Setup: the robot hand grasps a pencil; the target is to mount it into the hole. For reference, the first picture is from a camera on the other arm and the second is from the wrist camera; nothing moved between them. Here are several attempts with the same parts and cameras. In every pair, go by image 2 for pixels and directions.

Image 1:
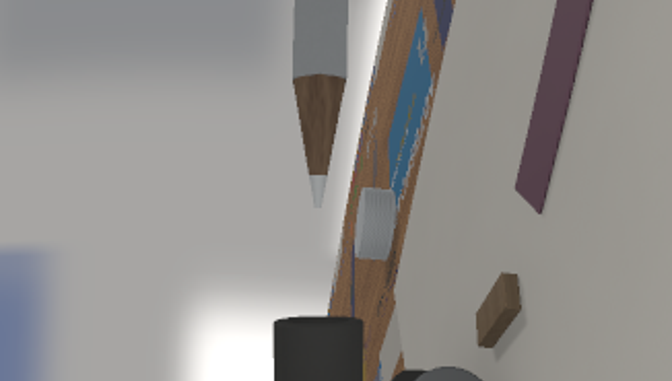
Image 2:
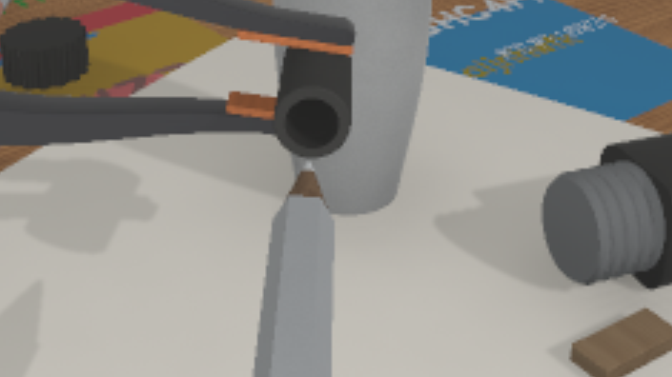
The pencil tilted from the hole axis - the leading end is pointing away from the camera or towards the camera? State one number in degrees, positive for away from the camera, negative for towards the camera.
0
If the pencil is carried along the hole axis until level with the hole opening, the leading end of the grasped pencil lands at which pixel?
[311, 123]
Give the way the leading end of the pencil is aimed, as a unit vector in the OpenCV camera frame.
[-0.06, -0.53, 0.85]

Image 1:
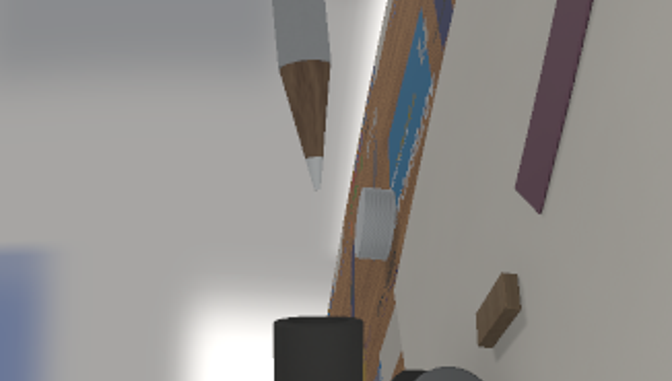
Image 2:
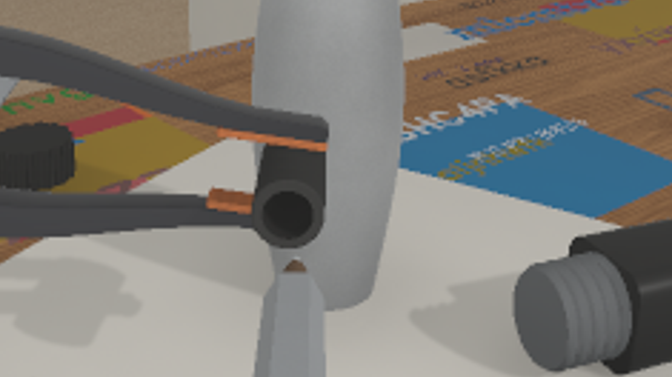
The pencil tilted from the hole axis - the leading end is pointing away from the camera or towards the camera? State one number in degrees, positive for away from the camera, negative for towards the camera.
6
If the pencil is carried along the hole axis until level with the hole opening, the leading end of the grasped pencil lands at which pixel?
[299, 215]
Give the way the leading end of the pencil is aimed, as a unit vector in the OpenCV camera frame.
[-0.09, -0.33, 0.94]

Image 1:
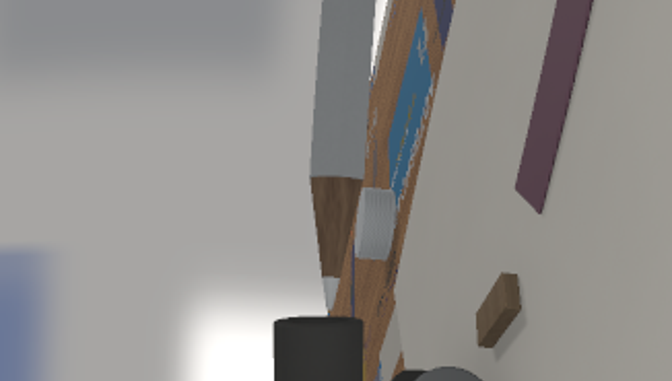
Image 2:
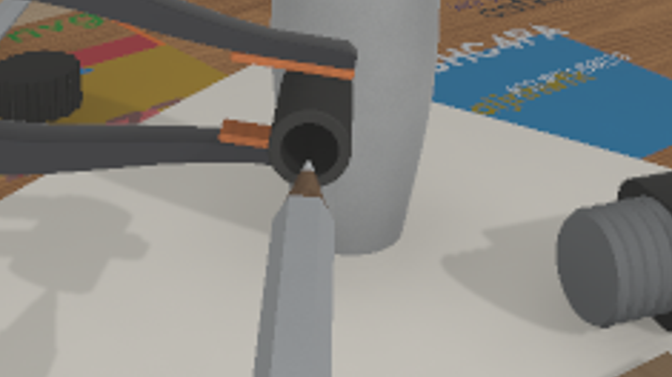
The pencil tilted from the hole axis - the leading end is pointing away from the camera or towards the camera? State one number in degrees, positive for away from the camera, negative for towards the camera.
-3
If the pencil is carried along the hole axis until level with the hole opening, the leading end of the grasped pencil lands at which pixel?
[308, 160]
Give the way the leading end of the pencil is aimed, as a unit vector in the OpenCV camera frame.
[-0.06, -0.53, 0.85]

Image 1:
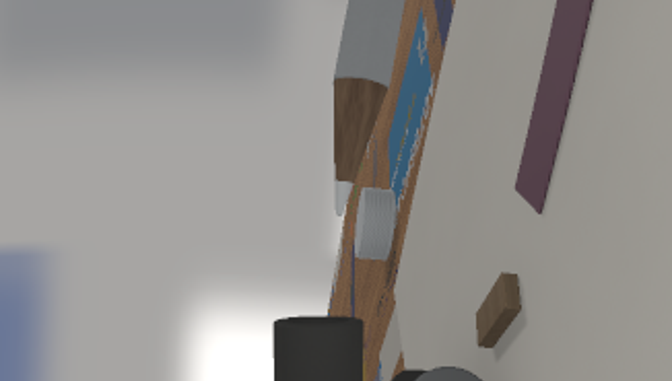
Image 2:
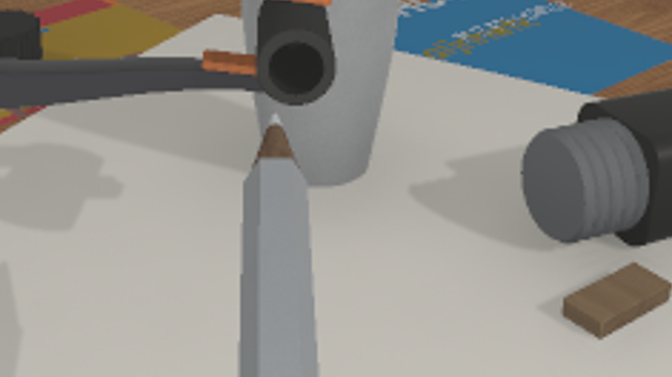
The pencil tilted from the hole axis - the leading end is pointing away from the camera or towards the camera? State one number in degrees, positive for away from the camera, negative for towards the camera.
-8
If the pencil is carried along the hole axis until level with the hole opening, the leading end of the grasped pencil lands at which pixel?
[274, 84]
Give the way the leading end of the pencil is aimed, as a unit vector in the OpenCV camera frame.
[-0.12, -0.62, 0.78]

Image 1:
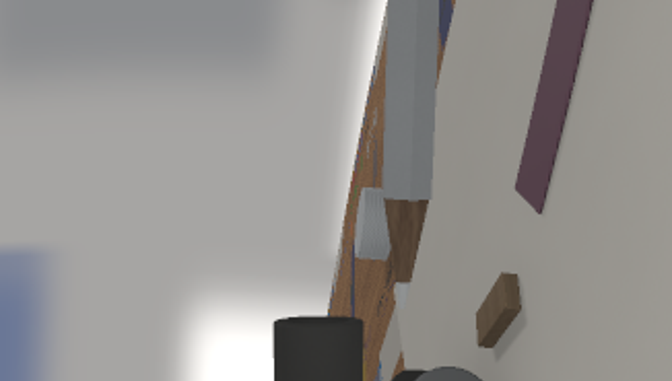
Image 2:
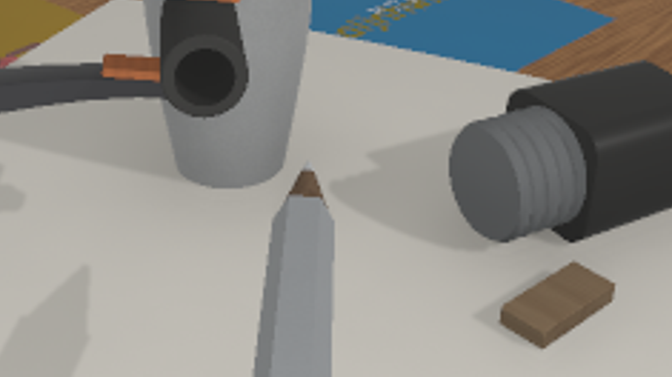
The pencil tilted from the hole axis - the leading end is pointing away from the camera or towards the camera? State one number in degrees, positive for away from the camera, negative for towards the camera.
2
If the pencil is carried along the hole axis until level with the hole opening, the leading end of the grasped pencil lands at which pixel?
[308, 163]
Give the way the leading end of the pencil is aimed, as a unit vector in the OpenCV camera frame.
[-0.06, -0.53, 0.85]
